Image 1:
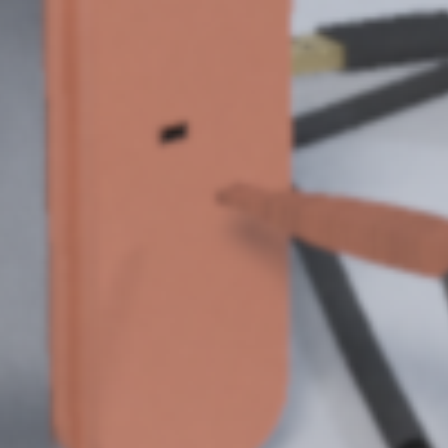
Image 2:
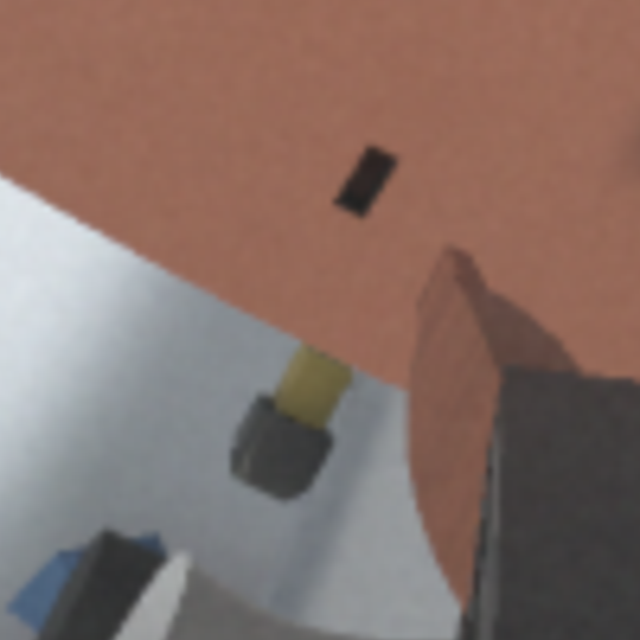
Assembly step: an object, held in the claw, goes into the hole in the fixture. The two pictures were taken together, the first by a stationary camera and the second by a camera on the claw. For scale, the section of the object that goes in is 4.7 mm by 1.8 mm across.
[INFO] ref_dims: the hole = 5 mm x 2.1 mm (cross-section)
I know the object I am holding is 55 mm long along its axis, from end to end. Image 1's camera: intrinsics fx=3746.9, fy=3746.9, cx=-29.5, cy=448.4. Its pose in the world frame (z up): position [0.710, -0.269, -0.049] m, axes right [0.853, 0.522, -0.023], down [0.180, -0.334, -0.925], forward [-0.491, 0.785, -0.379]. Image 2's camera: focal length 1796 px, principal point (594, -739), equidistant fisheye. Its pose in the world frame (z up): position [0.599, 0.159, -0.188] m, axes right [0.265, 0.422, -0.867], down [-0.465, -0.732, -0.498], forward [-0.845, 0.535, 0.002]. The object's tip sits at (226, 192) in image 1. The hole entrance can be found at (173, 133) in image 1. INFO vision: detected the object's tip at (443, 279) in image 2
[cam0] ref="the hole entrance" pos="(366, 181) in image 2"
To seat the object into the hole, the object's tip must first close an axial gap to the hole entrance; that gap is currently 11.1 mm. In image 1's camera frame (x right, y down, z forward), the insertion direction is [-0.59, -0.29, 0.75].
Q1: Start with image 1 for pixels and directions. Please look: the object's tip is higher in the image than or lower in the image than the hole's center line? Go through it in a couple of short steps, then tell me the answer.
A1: Tip at (226, 192), hole at (173, 133)
Gap along the axis ≈ 11.1 mm
Pushed straight in, it lands at (174, 173)
Its miss has a component of 36.8 px down in the image
Scale that way ≈ 7.27 px/mm
Offset = 36.8 / 7.27 = 5.1 mm
Final answer: lower

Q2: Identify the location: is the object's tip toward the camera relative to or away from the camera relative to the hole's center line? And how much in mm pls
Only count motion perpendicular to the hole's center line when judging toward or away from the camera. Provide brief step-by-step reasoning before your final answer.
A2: Image 1: tip at (226, 192), hole at (173, 133)
Image 2: tip at (443, 279), hole at (366, 181)
Let g be the gap along the axis, d the offset away from image 1's camera, and s the offset downward in image 1
s ≈ 5.1 mm
In image 1 it looks 9.5 mm out along the axis: 0.67 g + 0.74 d - 0.01 s = 9.5
In image 2 it looks 5.9 mm out along the axis: 0.35 g - 0.6 d + 0.71 s = 5.9
Solving: g = 11.2 mm, d = 2.7 mm
Final answer: away, 2.7 mm

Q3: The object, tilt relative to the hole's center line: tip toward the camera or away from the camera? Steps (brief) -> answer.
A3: If it were straight, the object would be seen about 43° from end-on
It's seen about 52° from end-on
Its tail end leans 52 - 43 = 9° away from the camera, so its tip points toward the camera
Final answer: toward
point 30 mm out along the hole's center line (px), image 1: (317, 185)
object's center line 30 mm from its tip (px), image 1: (401, 238)
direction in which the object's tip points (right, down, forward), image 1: [-0.72, -0.24, 0.65]
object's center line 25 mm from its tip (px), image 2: (487, 400)
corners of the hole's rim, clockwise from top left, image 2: (370, 146), (397, 160), (362, 217), (335, 203)
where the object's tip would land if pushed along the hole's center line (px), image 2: (442, 217)
